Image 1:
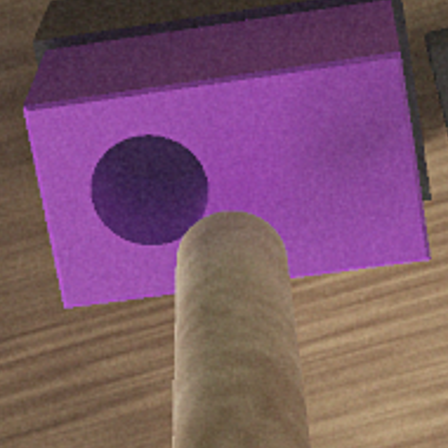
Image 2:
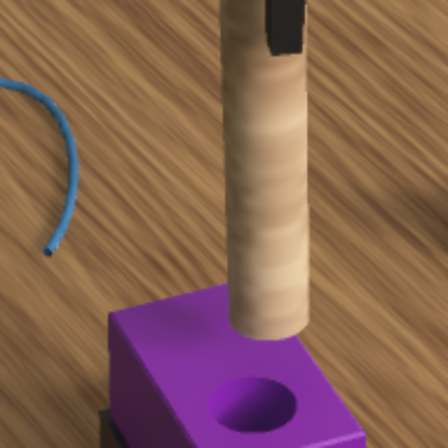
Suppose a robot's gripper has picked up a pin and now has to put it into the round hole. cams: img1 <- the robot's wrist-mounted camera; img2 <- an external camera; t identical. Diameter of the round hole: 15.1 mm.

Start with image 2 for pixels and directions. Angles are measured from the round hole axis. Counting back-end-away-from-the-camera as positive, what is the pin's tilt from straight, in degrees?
2 degrees
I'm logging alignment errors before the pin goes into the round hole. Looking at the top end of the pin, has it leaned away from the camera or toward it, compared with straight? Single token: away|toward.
away
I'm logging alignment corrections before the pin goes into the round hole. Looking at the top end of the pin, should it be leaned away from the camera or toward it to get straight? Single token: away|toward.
toward
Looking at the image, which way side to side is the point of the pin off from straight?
Right
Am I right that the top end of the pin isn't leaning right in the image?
Yes
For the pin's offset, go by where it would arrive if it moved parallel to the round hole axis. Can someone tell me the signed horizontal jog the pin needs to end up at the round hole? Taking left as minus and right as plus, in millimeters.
-2 mm
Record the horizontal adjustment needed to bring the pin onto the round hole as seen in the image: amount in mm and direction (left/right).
2 mm left
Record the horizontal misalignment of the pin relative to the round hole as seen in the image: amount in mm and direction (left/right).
2 mm right
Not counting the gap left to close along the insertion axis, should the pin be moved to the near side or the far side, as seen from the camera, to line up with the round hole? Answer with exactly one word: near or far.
near
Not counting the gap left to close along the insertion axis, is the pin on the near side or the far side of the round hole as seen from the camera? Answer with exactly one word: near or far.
far
